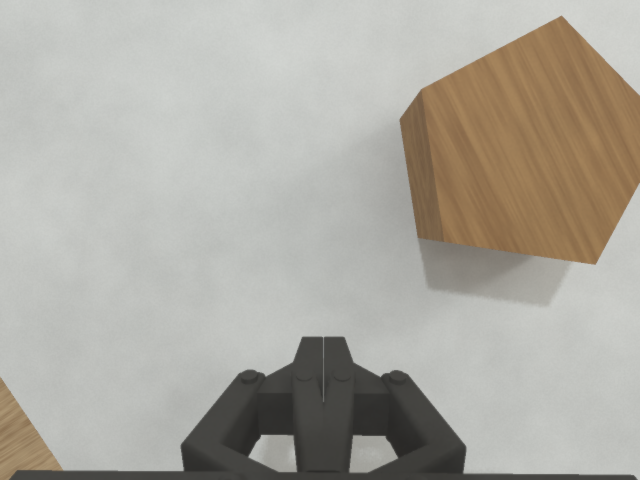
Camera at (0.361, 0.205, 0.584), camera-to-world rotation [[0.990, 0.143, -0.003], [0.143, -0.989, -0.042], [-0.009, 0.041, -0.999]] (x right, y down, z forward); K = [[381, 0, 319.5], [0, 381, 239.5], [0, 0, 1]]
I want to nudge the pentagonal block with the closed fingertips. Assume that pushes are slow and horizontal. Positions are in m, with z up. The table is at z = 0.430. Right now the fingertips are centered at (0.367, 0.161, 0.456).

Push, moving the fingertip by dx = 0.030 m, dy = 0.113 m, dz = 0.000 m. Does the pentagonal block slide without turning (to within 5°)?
No

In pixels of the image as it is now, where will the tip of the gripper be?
(463, 30)

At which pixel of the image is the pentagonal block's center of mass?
(511, 158)

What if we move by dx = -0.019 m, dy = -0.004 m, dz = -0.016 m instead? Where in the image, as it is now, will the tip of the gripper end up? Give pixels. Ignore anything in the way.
(273, 343)

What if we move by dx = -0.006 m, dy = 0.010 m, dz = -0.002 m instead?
(309, 322)
